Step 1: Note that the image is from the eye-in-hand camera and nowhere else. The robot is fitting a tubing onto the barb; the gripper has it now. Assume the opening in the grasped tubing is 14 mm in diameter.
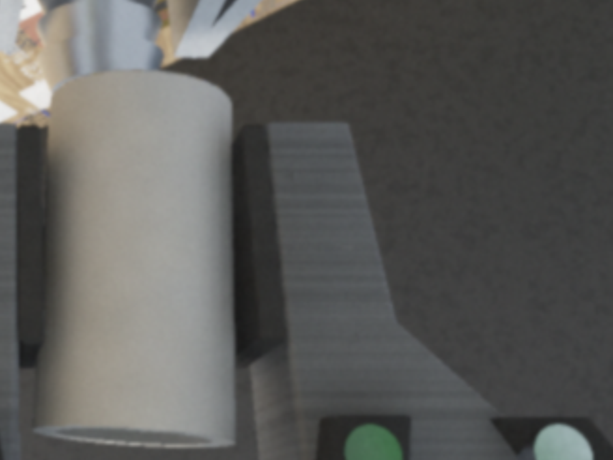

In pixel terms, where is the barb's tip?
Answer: (101, 91)
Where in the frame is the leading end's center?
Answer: (139, 102)
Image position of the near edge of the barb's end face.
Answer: (99, 73)
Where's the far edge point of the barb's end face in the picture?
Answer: (102, 108)
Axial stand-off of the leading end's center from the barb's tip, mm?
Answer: 3.3 mm
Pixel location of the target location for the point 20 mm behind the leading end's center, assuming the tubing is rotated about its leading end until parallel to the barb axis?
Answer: (150, 304)
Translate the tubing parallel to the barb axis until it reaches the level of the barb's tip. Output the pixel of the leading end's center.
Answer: (138, 71)
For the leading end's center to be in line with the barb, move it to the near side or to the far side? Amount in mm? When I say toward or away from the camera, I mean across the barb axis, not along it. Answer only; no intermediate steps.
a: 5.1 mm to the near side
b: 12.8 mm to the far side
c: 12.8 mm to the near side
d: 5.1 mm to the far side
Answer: d
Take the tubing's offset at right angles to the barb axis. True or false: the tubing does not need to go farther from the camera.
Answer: False
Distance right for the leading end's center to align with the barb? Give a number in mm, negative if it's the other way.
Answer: -3.9
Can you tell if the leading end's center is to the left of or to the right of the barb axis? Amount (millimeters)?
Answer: Right, 3.9 mm
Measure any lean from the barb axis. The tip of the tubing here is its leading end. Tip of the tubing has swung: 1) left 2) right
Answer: 2
